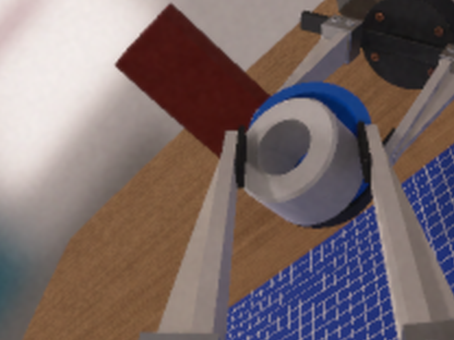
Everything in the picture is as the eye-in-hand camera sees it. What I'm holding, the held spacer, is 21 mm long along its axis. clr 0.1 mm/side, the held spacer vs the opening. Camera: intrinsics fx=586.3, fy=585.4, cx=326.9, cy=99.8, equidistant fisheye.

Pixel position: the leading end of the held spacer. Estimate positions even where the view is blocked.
(315,174)
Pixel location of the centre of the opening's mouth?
(308,133)
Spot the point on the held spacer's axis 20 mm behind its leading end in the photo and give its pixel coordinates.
(285,148)
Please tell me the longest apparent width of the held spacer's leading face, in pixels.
108 px
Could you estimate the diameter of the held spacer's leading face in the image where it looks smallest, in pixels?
84 px
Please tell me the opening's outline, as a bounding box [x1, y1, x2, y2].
[259, 92, 358, 178]
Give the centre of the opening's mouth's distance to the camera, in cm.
21.9 cm
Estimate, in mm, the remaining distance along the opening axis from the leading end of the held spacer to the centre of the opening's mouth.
6.6 mm
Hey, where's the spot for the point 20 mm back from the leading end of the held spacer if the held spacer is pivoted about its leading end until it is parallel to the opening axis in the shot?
(306,145)
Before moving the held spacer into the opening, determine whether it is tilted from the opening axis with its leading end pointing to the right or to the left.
right
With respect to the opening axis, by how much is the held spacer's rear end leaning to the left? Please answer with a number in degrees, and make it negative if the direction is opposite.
19
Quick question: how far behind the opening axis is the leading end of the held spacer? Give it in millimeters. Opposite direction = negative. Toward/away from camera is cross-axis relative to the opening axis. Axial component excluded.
-21.2
